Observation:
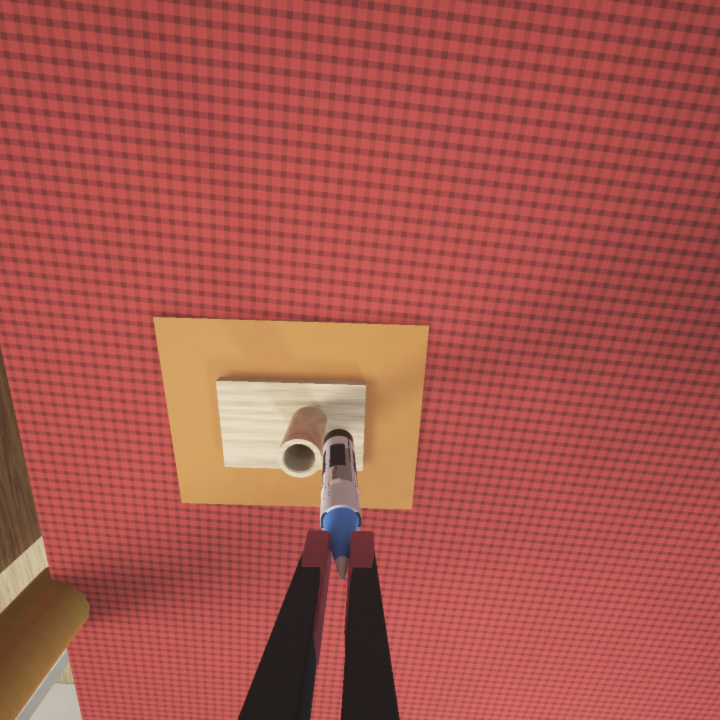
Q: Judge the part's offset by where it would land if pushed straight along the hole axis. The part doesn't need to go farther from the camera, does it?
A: Yes, it does.

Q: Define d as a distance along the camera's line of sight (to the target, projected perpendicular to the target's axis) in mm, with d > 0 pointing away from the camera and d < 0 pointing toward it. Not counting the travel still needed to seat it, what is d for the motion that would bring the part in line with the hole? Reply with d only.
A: 19.1

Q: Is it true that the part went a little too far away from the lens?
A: No

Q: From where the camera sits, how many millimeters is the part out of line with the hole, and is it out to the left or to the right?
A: 20.0 mm, to the right

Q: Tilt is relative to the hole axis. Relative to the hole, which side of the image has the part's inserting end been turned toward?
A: Left

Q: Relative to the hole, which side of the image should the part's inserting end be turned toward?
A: Right

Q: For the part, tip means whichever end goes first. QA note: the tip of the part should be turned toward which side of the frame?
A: Right
